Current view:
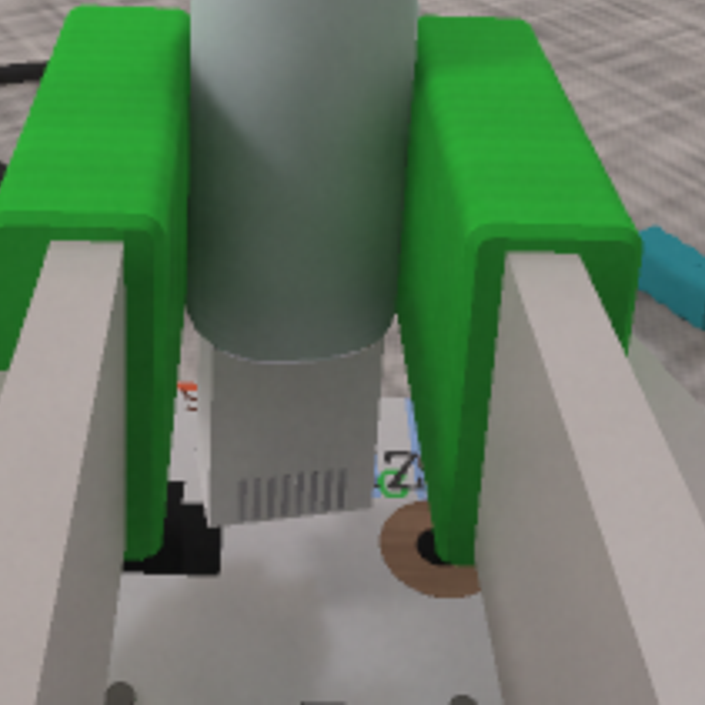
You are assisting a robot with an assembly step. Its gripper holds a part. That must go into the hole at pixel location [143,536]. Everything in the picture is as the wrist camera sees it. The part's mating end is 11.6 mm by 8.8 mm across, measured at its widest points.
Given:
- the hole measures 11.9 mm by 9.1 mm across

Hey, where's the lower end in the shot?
[281, 485]

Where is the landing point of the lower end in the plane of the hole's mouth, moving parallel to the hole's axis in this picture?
[278, 569]

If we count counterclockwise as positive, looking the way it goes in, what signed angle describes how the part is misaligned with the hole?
12°

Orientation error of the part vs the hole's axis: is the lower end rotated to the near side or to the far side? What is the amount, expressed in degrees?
0°

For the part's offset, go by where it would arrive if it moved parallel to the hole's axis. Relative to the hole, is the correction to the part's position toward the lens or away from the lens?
Away from the lens

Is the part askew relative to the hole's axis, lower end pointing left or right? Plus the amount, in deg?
0°
